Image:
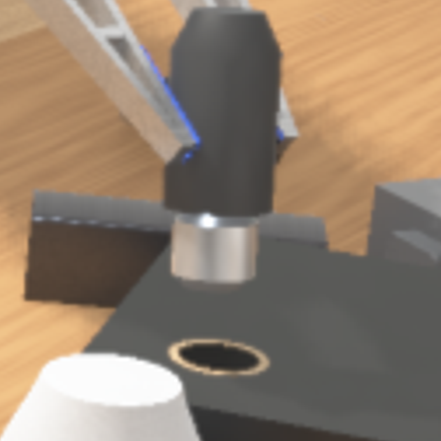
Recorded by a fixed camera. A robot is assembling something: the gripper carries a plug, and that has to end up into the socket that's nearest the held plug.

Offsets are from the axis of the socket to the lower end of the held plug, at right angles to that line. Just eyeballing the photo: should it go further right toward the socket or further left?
It should go further right.
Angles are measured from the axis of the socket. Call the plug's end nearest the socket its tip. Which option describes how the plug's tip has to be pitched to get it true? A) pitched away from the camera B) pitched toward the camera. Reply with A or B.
A
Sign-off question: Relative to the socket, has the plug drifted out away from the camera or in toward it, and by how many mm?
In toward the camera, 7.1 mm
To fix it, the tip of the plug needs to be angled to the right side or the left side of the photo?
It needs to be angled to the left side.
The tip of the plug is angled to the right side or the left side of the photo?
It is angled to the right side.
